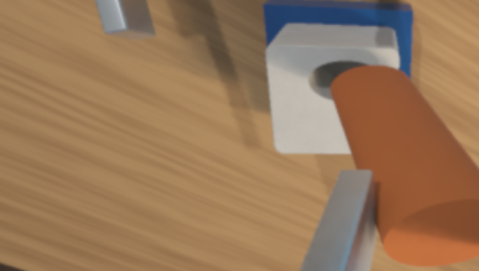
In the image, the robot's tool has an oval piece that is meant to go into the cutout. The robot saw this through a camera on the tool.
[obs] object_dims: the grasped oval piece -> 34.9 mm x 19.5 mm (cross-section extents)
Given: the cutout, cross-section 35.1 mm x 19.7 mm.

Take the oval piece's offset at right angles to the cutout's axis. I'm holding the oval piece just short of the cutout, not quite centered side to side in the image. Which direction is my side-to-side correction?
Leftward.
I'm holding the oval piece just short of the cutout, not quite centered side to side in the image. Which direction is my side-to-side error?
Rightward.
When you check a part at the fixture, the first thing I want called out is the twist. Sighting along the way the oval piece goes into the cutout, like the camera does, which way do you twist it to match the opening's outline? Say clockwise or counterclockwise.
clockwise
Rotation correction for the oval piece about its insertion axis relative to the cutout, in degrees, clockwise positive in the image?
+3
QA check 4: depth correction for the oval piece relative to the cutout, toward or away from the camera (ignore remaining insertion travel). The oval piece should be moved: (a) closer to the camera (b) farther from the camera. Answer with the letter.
b
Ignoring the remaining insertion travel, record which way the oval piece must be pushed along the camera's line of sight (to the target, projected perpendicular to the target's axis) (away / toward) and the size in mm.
Away, 3.5 mm
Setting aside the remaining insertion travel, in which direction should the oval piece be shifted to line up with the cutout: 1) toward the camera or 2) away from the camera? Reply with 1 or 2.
2
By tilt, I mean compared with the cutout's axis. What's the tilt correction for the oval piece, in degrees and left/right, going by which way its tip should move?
11° right
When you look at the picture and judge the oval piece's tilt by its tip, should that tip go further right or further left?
The tip should go further right.
